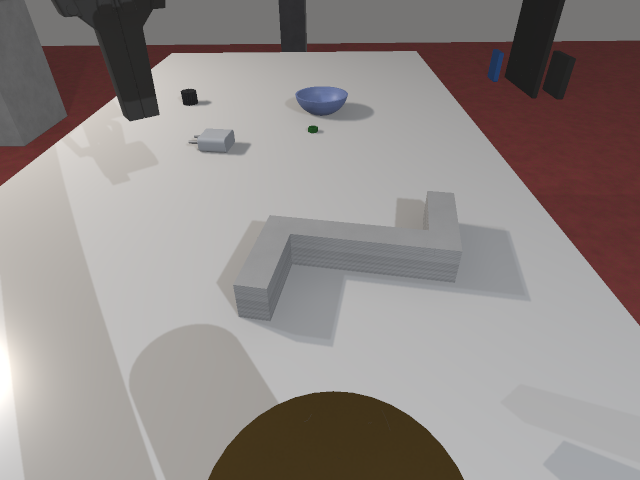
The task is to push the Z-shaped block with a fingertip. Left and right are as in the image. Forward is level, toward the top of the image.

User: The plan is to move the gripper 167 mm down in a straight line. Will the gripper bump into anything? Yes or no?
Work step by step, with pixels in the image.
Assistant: Path of the gripper's tip: [141, 115] to [194, 315]
Height above the table: 148 mm to -18 mm
After 149 mm, a finger hits the table at [193, 304].
Answer: Yes
